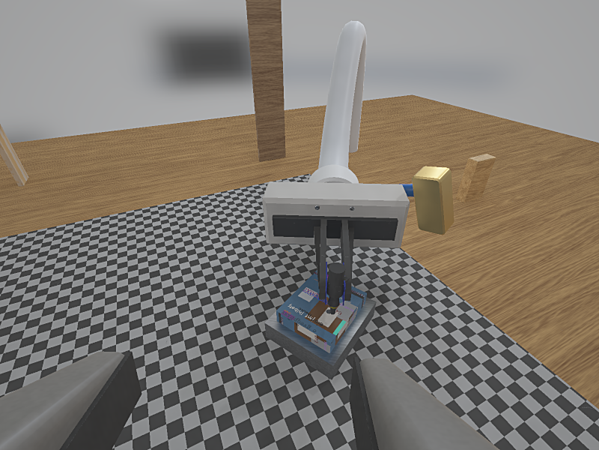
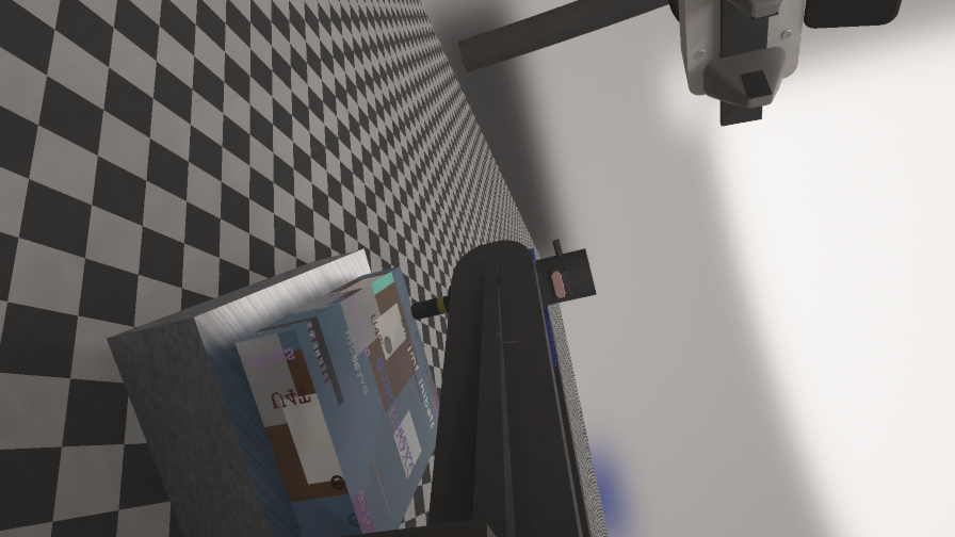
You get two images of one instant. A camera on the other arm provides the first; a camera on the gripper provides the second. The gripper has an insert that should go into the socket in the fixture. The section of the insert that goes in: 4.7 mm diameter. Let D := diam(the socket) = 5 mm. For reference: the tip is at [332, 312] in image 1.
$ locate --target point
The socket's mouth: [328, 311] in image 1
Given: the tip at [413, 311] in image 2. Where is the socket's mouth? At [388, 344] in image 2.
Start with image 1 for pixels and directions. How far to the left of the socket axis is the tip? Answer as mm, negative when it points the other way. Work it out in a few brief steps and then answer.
Tip at [332, 312], socket at [328, 311]
Gap along the axis ≈ 7.7 mm
Pushed straight in, it lands at [332, 319]
Its miss has a component of 3.6 px to the right
Scale that way ≈ 1.18 px/mm
Offset = 3.6 / 1.18 = 3.1 mm
So: -3.1
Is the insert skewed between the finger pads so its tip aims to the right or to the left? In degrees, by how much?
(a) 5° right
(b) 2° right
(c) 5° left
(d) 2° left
d
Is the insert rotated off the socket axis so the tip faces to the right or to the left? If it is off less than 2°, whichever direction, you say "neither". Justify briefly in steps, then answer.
Tip at [332, 312]
30 mm back along its center line: [335, 286]
If it were straight, that would be at [334, 286]
The difference has a component of 0.5 px to the right
At about 1.3 px/mm, that's 0.5 / 1.3 = 0.4 mm
Its rear end leans asin(0.4 / 30) = 1° that way, so its tip points to the left
So: neither
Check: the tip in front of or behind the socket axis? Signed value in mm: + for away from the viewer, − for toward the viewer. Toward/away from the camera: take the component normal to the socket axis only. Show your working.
Image 1: tip at [332, 312], socket at [328, 311]
Image 2: tip at [413, 311], socket at [388, 344]
Let g be the gap along the axis, d the offset away from image 1's camera, and s the offset to the right in image 1
s ≈ 3.1 mm
In image 1 it looks -0.8 mm out along the axis: 0.65 g + 0.76 d - 0.01 s = -0.8
In image 2 it looks 8.5 mm out along the axis: 0.92 g - 0.29 d - 0.27 s = 8.5
Solving: g = 7.7 mm, d = -7.6 mm
So: -7.6
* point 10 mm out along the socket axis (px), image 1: [329, 303]
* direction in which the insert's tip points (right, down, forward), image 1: [-0.01, 0.83, 0.55]
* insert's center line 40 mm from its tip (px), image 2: [555, 279]
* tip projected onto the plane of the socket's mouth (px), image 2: [388, 317]
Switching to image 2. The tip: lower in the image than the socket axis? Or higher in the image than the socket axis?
higher
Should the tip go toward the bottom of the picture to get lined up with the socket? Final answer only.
yes
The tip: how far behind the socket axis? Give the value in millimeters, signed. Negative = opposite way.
3.8
